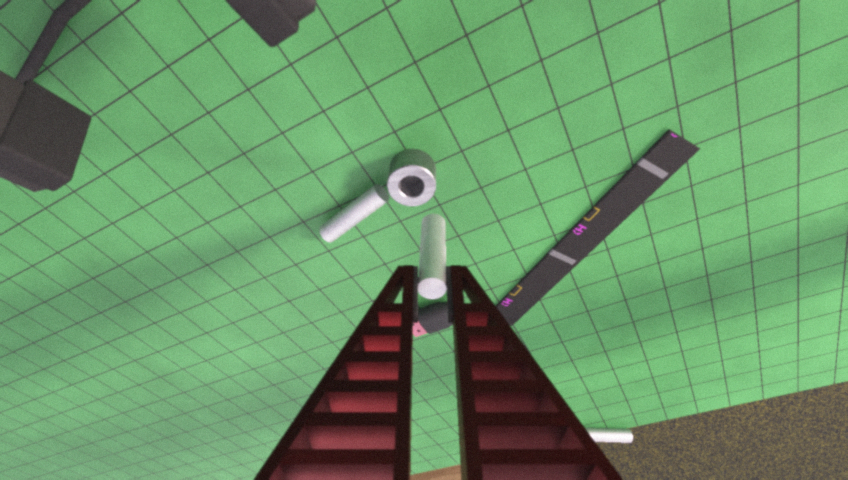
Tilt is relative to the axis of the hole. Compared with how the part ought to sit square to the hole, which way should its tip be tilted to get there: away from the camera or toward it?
Toward it
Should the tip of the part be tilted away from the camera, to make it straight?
No
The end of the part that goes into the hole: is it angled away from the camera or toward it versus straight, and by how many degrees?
Away from the camera, 3°
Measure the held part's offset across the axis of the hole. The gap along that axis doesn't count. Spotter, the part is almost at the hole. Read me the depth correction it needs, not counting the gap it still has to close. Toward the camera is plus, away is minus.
+4.2 mm
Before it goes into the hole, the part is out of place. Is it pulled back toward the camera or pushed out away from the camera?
Pushed out
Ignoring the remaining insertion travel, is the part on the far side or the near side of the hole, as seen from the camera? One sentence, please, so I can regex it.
It is on the far side.
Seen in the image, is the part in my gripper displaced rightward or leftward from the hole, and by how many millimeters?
Rightward, 8.6 mm
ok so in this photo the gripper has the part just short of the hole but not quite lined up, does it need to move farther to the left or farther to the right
farther to the left
